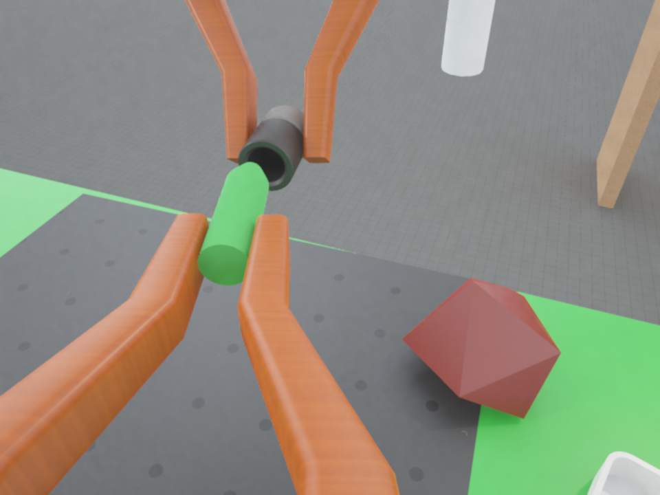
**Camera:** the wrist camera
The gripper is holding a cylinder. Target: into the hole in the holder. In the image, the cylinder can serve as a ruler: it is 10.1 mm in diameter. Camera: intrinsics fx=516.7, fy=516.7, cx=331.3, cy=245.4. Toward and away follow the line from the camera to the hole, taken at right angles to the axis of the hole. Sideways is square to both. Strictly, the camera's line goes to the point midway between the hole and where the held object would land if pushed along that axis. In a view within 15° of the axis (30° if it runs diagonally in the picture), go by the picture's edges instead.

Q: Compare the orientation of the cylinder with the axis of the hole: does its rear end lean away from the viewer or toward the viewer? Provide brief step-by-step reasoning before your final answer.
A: If it were straight, the cylinder would be seen about 36° from end-on
It's seen about 31° from end-on
Its rear end leans 36 - 31 = 5° toward the viewer, so its tip points away from the viewer
Answer: Toward
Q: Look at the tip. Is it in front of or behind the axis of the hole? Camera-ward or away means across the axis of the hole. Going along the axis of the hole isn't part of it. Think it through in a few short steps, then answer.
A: Tip at (251, 172), hole at (265, 166)
Gap along the axis ≈ 11.1 mm
Pushed straight in, it lands at (264, 151)
Its miss has a component of 12.8 px toward the viewer
Scale that way ≈ 3.18 px/mm
Offset = 12.8 / 3.18 = 4.0 mm
Answer: In front
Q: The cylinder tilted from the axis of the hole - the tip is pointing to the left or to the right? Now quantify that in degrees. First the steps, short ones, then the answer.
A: Tip at (251, 172)
30 mm back along its center line: (229, 248)
If it were straight, that would be at (203, 247)
The difference has a component of 22.7 px to the right
At about 5.16 px/mm, that's 22.7 / 5.16 = 4.4 mm
Its rear end leans asin(4.4 / 30) = 8° that way, so its tip points to the left
Answer: Left, 8°
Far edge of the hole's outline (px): (256, 180)
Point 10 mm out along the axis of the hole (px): (253, 186)
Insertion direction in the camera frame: [0.19, -0.60, 0.77]
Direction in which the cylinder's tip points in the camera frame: [0.02, -0.61, 0.79]
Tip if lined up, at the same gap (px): (252, 188)
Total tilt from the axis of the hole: 10°
